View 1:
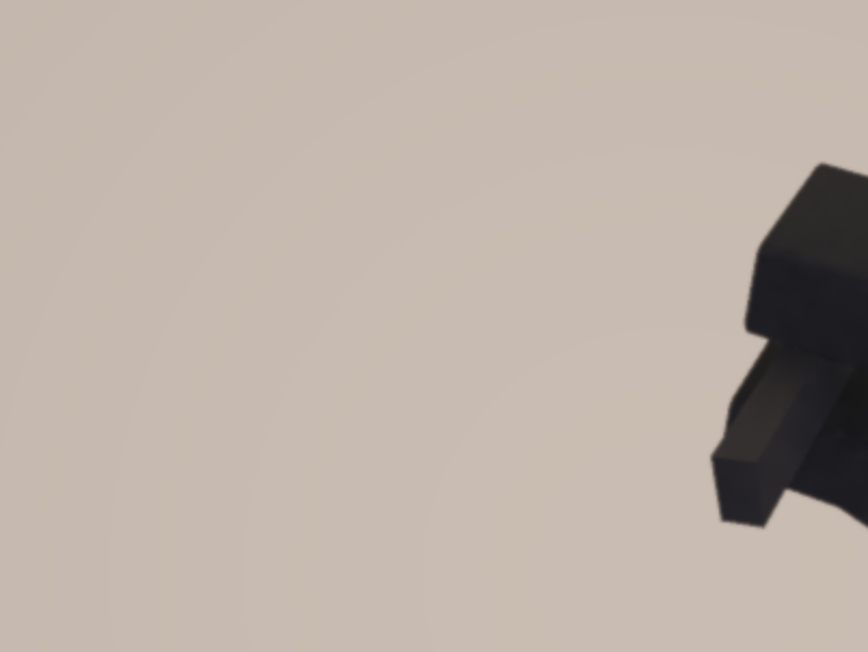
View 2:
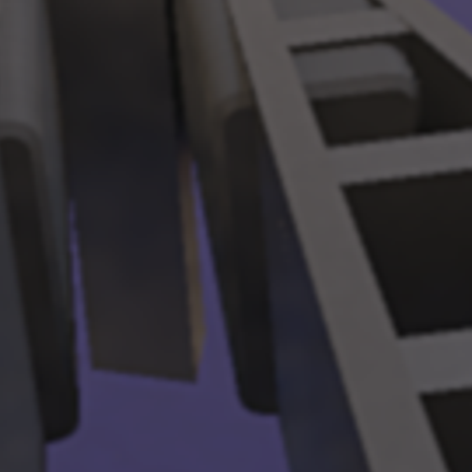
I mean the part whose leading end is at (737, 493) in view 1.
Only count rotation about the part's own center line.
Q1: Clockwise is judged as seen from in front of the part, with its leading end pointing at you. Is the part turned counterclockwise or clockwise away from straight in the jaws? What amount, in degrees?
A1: 17 degrees counterclockwise
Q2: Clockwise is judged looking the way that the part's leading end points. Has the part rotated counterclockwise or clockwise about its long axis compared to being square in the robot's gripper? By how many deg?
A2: 17 degrees clockwise
